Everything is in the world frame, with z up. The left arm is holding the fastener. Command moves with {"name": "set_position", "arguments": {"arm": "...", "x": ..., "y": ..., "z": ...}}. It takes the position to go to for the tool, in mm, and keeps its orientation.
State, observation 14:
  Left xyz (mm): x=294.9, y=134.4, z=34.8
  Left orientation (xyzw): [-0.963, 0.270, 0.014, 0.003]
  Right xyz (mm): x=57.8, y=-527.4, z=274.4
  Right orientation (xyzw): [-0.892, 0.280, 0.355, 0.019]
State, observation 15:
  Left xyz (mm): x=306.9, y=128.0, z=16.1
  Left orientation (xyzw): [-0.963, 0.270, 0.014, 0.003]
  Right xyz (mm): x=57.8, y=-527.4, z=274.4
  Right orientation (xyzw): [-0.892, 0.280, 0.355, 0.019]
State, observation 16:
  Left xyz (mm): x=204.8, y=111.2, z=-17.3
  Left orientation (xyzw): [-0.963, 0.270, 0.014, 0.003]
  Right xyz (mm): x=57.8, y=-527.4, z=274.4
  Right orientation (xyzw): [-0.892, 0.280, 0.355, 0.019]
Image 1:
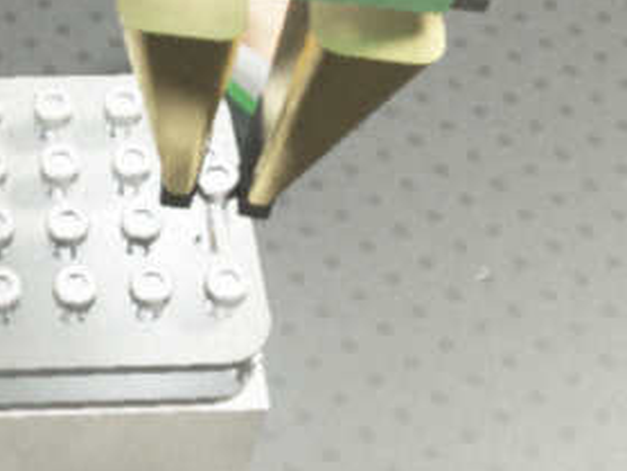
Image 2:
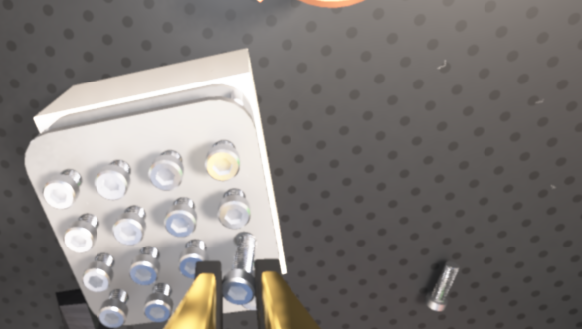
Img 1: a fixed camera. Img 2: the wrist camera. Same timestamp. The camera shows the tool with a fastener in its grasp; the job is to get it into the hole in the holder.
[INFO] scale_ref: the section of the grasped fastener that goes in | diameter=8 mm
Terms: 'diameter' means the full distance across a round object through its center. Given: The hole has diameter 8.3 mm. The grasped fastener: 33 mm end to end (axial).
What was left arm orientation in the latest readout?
[-0.963, 0.270, 0.014, 0.003]
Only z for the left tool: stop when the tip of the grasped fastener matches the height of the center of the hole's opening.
{"name": "set_position", "arguments": {"arm": "left", "x": 204.8, "y": 111.2, "z": -17.9}}
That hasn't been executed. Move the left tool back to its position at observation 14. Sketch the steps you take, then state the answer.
Now at x=204.8, y=111.2, z=-17.3
Move by x=90.1, y=23.2, z=52.1
x: 204.8 + 90.1 = 294.9
y: 111.2 + 23.2 = 134.4
z: -17.3 + 52.1 = 34.8
So: {"name": "set_position", "arguments": {"arm": "left", "x": 294.9, "y": 134.4, "z": 34.8}}
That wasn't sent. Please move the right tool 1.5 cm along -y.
{"name": "set_position", "arguments": {"arm": "right", "x": 57.8, "y": -542.4, "z": 274.4}}
